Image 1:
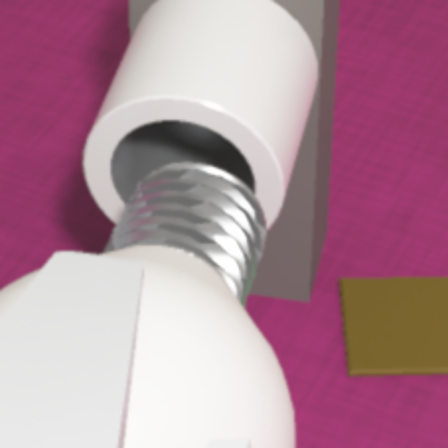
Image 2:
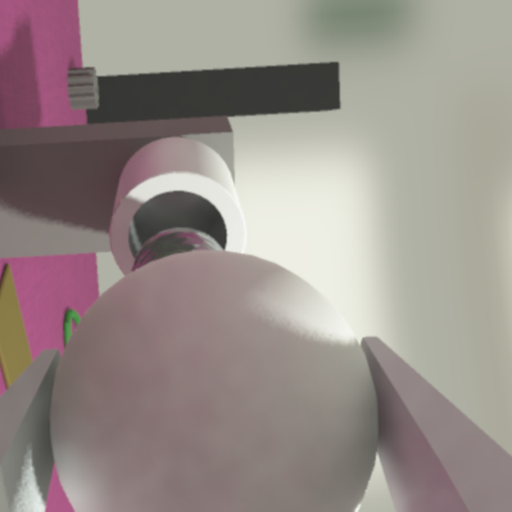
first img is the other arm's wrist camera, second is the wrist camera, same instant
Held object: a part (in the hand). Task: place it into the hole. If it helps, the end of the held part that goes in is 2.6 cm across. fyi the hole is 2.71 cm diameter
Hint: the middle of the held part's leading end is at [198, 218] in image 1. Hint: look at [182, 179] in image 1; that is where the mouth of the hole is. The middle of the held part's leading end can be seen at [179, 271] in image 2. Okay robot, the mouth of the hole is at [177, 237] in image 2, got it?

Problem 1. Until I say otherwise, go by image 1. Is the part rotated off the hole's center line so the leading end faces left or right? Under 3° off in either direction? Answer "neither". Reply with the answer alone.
neither
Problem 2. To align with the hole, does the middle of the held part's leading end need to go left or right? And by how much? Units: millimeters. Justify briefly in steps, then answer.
Leading end at [198, 218], hole at [182, 179]
Gap along the axis ≈ 10.3 mm
Pushed straight in, it lands at [210, 182]
Its miss has a component of 27.7 px right
Scale that way ≈ 5.49 px/mm
Offset = 27.7 / 5.49 = 5.0 mm
=> Left, 5.0 mm
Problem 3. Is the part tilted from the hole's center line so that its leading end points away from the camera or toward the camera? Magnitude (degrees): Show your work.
If it were straight, the part would be seen about 42° from end-on
It's seen about 38° from end-on
Its rear end leans 42 - 38 = 4° toward the camera, so its leading end points away from the camera
=> Away, 4°
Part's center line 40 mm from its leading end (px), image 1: [140, 362]
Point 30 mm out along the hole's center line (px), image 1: [142, 289]
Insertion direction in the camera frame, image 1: [0.14, -0.56, 0.81]
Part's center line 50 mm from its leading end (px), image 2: [205, 380]
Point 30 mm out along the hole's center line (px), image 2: [179, 288]
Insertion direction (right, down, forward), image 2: [-0.01, -0.34, 0.94]
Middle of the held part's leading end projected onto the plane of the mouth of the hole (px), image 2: [179, 255]
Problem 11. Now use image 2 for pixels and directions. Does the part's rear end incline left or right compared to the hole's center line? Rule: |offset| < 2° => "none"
Right
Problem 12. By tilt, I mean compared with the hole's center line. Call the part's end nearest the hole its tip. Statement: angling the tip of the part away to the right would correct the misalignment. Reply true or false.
true
